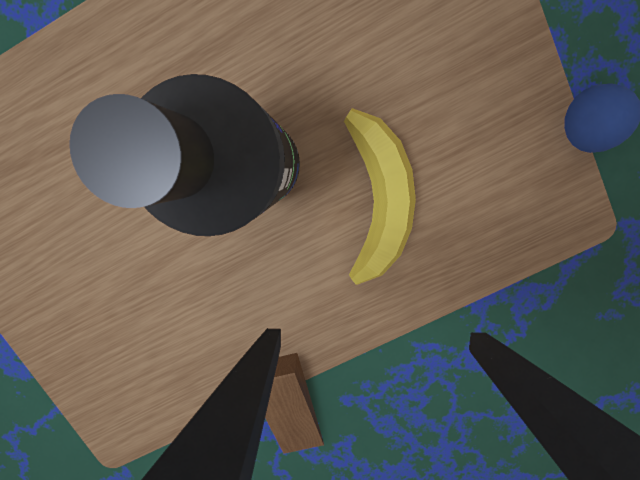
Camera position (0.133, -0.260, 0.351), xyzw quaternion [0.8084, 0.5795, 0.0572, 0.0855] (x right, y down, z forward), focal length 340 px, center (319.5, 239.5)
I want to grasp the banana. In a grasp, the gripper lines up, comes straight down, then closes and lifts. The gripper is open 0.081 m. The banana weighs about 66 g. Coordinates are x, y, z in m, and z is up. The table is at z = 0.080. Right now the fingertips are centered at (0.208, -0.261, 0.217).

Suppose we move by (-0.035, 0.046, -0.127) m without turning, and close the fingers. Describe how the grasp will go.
It's held firmly, and lifts cleanly.

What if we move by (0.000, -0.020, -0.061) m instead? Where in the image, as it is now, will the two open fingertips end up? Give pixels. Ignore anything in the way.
(261, 298) and (394, 301)

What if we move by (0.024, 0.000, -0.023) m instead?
(302, 356) and (461, 359)

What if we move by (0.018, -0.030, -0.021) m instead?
(242, 364) and (402, 367)

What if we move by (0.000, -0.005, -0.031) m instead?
(279, 310) and (435, 313)

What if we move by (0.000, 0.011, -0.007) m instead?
(305, 322) and (487, 325)

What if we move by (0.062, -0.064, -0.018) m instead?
(211, 457) and (364, 460)

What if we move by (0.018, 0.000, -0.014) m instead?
(297, 355) and (466, 358)

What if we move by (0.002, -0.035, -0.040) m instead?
(231, 323) and (378, 326)
